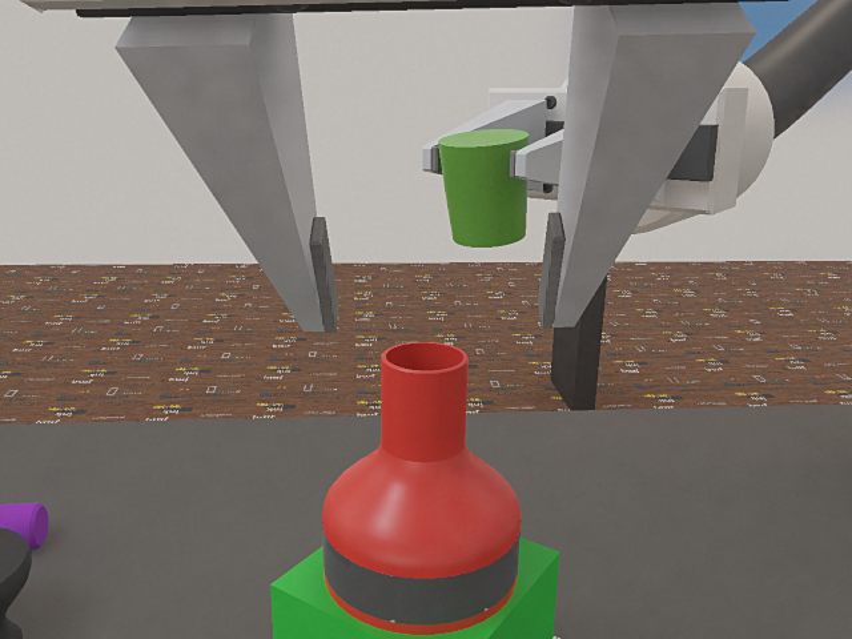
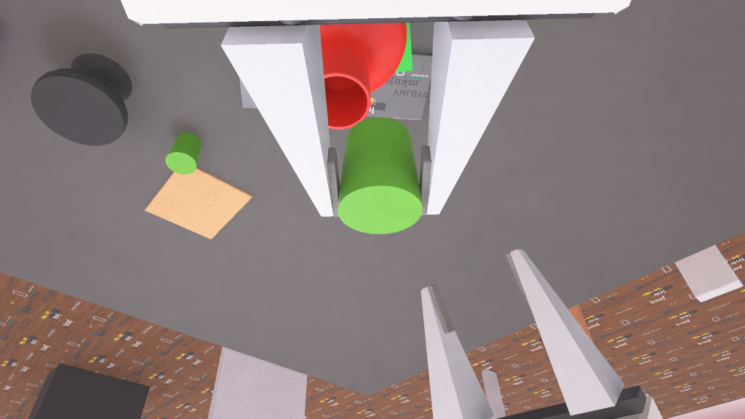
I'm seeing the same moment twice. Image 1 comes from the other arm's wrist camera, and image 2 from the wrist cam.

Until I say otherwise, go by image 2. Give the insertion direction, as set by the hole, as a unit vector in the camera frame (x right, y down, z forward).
[-0.03, -0.73, 0.68]
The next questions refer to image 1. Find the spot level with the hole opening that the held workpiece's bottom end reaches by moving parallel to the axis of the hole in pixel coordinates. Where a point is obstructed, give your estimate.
(483,358)
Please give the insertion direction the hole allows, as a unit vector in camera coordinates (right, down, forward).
[-0.02, 0.95, 0.31]
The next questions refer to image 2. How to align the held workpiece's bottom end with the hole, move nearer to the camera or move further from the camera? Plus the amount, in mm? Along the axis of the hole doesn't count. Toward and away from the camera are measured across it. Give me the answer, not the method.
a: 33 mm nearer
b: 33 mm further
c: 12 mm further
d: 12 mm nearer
c
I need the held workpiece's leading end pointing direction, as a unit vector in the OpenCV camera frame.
[-0.01, -0.82, 0.57]
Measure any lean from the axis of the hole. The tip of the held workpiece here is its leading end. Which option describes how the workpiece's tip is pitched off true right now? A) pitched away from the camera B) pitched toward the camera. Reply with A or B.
B
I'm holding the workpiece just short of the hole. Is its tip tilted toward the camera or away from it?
Toward the camera.
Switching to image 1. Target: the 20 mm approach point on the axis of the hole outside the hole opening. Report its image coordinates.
(425,298)
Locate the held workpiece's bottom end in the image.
(489,236)
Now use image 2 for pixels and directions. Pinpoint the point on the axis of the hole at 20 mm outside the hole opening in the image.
(336,130)
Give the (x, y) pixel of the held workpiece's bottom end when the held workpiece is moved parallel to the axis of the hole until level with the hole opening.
(374,78)
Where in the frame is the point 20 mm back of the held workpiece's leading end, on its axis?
(379,184)
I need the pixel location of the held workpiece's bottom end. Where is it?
(378,141)
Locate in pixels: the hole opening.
(337,102)
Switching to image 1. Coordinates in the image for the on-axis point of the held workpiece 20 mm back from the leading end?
(485,173)
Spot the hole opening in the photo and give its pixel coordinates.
(424,356)
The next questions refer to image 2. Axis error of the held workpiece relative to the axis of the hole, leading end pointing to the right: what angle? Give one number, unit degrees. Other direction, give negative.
1.3
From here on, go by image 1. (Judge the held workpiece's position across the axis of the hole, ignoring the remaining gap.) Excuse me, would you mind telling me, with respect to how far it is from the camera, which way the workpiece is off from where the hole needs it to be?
Too near the camera
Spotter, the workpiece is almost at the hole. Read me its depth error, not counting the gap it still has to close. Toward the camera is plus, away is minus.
+1 mm
